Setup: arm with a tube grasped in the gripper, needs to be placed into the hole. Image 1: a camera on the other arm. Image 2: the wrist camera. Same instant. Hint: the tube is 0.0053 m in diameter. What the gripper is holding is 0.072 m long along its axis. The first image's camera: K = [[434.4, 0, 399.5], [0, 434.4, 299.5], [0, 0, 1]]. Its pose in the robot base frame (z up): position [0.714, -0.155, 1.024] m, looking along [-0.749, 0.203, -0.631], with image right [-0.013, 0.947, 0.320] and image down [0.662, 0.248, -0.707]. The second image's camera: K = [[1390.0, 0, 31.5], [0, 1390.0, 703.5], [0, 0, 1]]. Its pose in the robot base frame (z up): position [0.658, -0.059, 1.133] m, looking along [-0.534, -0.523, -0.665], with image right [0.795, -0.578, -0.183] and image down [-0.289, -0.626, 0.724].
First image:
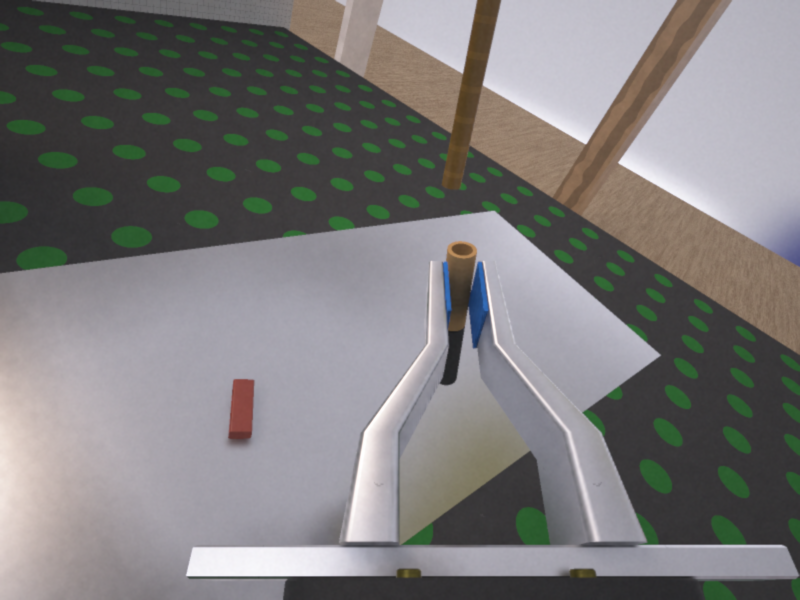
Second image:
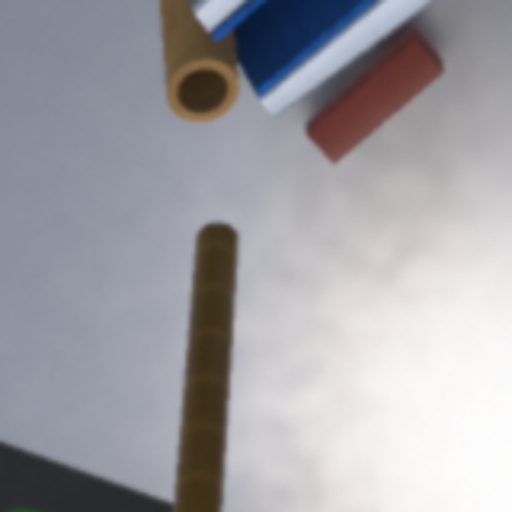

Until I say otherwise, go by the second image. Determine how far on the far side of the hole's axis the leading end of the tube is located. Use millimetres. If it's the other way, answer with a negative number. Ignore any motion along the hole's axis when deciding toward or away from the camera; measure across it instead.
+5.6
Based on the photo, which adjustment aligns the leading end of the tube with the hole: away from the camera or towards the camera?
Towards
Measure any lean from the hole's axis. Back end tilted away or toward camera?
toward
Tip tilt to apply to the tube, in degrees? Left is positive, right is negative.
+6°
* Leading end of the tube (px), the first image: (451, 185)
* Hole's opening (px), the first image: (462, 249)
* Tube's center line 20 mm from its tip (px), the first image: (466, 110)
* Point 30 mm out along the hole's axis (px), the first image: (474, 154)
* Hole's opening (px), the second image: (202, 91)
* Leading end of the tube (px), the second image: (217, 239)
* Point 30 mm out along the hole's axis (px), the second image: (218, 266)
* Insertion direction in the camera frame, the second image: [0.00, -0.88, 0.47]
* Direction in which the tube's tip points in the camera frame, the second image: [0.12, -0.85, 0.51]
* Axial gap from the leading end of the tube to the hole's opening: 19.8 mm
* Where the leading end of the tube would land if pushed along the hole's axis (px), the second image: (207, 128)
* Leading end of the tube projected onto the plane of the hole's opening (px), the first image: (445, 244)
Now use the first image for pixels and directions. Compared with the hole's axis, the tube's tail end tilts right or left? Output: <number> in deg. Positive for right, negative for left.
+6
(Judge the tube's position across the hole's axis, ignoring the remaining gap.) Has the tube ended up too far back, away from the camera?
Yes
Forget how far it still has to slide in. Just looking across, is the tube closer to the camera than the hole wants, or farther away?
farther away
